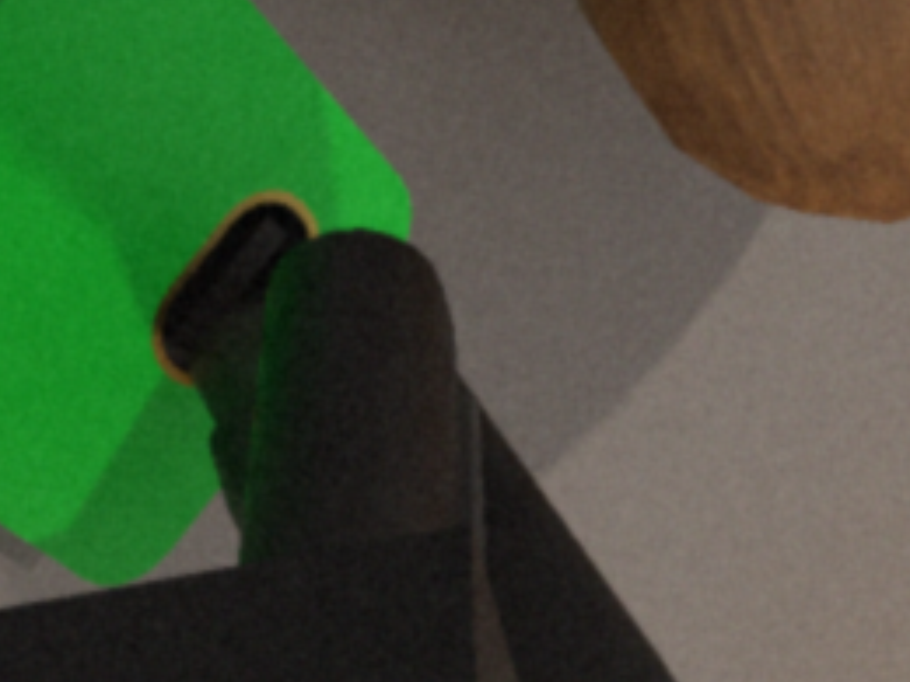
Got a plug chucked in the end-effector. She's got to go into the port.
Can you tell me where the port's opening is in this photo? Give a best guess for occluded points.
x=236, y=290
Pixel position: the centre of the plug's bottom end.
x=276, y=340
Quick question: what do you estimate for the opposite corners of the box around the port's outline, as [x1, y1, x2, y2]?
[160, 200, 310, 377]
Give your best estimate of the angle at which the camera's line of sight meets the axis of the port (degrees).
42.0
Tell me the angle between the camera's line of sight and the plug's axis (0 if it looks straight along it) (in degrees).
43.2
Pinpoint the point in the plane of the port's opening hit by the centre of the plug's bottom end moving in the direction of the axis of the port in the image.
x=260, y=329
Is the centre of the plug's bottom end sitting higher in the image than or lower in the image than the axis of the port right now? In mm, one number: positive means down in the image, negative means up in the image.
1.4
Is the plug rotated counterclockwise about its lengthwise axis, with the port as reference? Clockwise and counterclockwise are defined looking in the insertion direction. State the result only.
No
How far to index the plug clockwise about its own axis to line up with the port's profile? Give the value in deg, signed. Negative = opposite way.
-24.5
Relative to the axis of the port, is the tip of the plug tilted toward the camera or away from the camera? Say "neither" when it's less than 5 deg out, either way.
neither
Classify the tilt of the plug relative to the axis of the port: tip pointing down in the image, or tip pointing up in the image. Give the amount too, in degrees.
16.8 deg up
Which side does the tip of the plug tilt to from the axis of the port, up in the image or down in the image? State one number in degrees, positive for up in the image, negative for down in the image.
16.8
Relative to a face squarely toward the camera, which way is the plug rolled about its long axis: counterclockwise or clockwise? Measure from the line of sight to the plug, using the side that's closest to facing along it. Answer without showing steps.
Clockwise
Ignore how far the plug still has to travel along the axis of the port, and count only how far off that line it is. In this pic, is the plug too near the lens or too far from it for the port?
Too far
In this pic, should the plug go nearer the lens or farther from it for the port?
Nearer
